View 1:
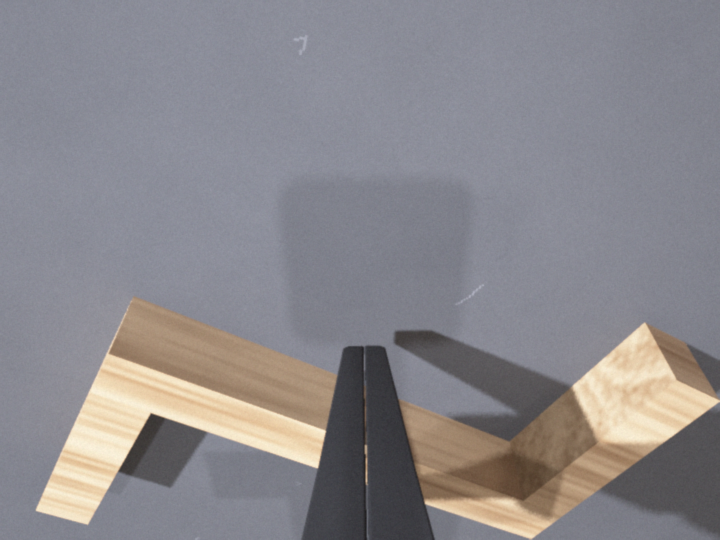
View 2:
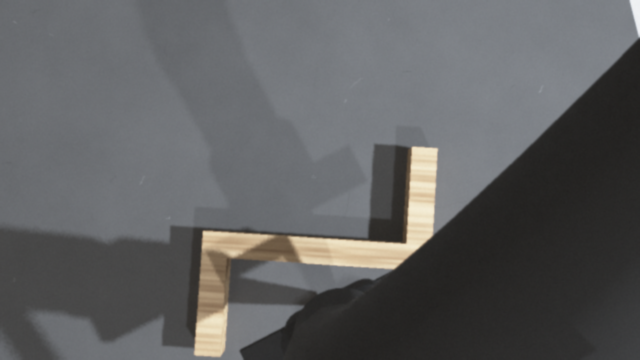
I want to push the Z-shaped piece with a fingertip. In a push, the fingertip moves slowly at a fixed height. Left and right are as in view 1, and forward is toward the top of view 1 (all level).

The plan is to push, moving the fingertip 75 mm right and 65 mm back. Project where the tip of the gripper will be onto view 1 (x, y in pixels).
[601, 497]

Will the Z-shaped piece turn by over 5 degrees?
Yes
